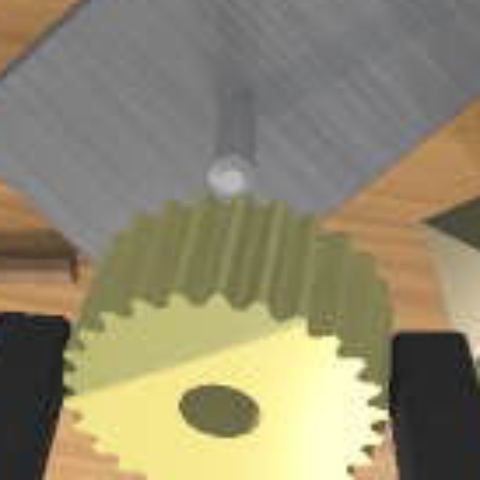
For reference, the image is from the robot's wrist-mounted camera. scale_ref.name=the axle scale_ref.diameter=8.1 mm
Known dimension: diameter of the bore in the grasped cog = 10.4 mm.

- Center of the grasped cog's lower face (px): [242, 308]
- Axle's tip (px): [231, 180]
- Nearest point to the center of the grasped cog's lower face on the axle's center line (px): [221, 339]
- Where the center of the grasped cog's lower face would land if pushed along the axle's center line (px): [248, 153]
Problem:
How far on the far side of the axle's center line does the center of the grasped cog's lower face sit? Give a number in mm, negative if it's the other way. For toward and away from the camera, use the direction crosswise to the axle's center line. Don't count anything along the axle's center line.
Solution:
-5.6
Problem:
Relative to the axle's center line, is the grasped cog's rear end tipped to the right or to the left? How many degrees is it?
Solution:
7° left
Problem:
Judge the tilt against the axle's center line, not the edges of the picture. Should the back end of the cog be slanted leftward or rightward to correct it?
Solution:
It should be slanted rightward.
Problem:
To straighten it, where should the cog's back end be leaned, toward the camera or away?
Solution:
It should be leaned toward the camera.
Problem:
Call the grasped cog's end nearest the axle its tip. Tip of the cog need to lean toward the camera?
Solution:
No
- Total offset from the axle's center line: 6.2 mm
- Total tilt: 11°
